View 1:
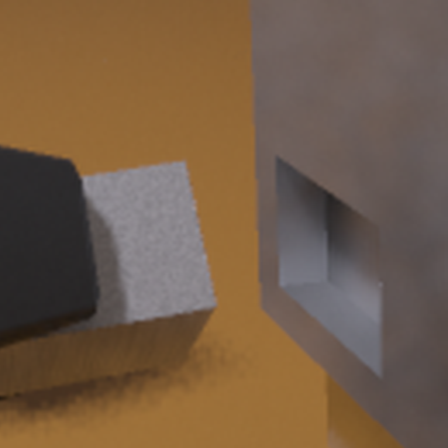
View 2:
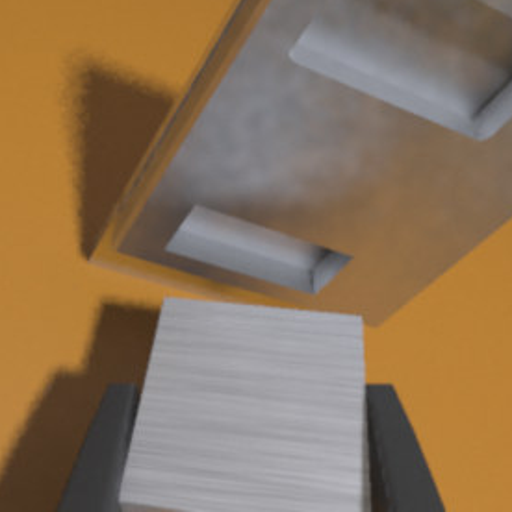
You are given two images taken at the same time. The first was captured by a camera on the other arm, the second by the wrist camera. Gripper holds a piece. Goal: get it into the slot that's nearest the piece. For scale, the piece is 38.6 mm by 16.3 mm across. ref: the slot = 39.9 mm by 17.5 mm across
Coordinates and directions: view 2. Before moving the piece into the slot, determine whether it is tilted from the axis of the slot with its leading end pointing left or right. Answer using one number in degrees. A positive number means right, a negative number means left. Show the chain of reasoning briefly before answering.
Leading end at [261, 326]
30 mm back along its center line: [245, 504]
If it were straight, that would be at [264, 502]
The difference has a component of 19.1 px left
At about 6.12 px/mm, that's 19.1 / 6.12 = 3.1 mm
Its back end leans asin(3.1 / 30) = 6° that way, so its leading end points right
Answer: 6
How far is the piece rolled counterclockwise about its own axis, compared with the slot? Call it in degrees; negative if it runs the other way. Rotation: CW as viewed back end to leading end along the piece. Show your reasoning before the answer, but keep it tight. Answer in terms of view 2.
Across its leading end, its midline runs from [168, 316] to [357, 335]
Matched to the slot, that would run from [175, 295] to [341, 354]
So it's rolled about 27° counterclockwise
Answer: 27
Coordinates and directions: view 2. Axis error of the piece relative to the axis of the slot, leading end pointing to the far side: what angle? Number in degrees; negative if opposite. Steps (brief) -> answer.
Leading end at [261, 326]
30 mm back along its center line: [245, 504]
If it were straight, that would be at [264, 502]
The difference has a component of 3.5 px to the far side
At about 2.12 px/mm, that's 3.5 / 2.12 = 1.7 mm
Its back end leans asin(1.7 / 30) = 3° that way, so its leading end points to the near side
Answer: -3
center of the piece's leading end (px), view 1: [184, 270]
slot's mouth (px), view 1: [324, 259]
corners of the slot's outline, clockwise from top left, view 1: [275, 154], [379, 227], [380, 377], [279, 285]
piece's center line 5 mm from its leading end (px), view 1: [142, 277]
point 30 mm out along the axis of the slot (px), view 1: [79, 282]
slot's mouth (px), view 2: [259, 253]
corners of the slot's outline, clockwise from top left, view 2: [195, 204], [354, 257], [314, 295], [164, 249]
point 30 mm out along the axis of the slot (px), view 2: [261, 390]
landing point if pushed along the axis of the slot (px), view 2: [260, 252]
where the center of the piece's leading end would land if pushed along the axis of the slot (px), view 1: [324, 256]
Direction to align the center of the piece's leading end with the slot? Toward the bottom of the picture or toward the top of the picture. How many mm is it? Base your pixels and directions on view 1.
down, 0.3 mm
